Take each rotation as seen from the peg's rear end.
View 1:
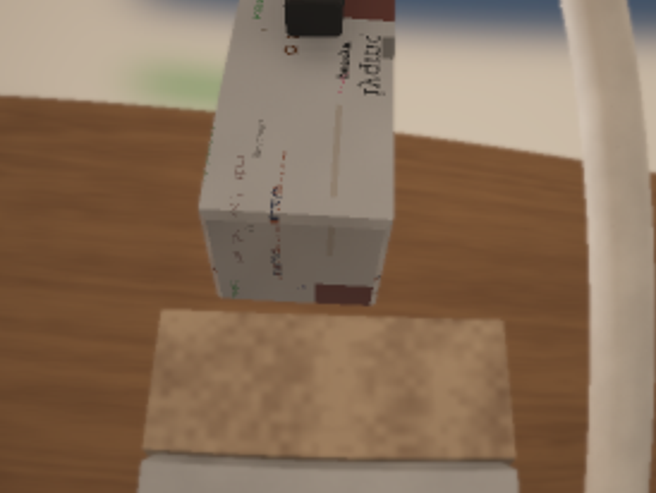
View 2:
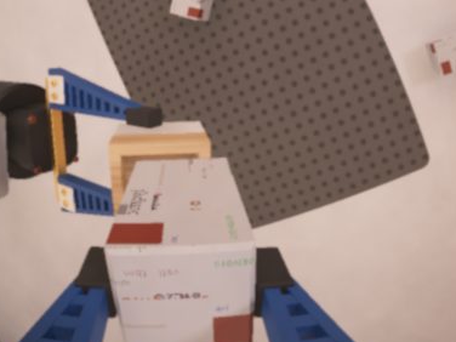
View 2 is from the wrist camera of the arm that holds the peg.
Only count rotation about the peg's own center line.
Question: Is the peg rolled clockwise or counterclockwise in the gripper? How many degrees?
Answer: Counterclockwise, 3.1°
